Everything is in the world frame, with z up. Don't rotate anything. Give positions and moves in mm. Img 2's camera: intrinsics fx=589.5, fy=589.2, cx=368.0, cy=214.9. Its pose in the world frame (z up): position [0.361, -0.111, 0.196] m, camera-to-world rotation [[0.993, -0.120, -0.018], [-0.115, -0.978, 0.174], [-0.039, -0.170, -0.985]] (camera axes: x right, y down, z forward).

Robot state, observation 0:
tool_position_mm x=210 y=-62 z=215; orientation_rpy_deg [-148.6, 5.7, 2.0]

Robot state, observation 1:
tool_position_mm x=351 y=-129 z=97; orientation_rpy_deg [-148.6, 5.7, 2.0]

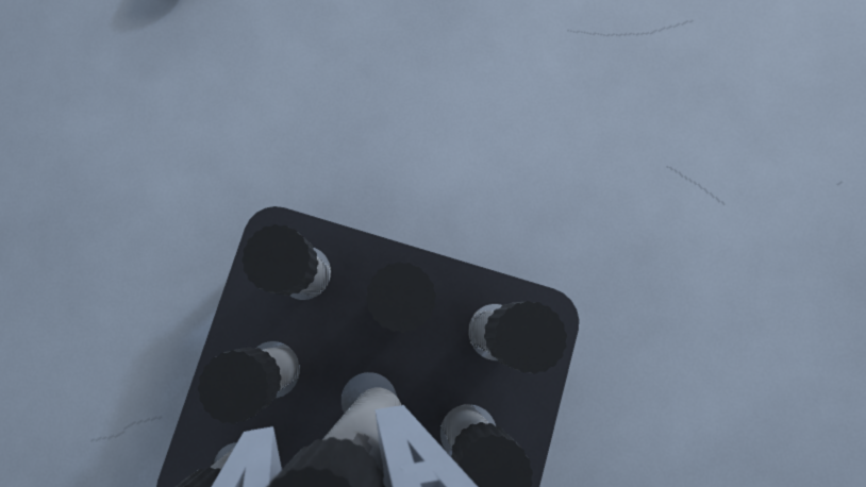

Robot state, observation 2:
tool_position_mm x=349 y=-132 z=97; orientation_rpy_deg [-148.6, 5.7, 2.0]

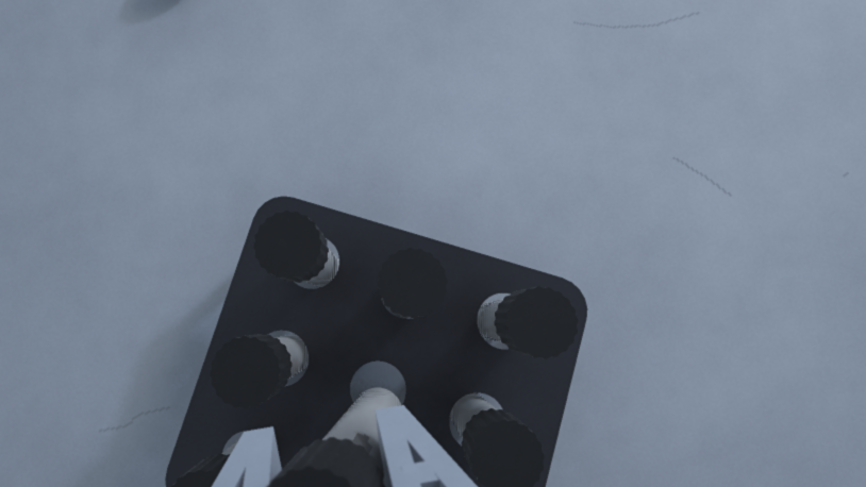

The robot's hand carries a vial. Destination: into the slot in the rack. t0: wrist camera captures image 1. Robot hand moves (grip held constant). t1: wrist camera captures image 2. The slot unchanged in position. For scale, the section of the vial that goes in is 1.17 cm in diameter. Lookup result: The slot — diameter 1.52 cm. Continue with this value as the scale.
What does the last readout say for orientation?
[-148.6, 5.7, 2.0]
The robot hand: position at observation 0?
x=210 y=-62 z=215
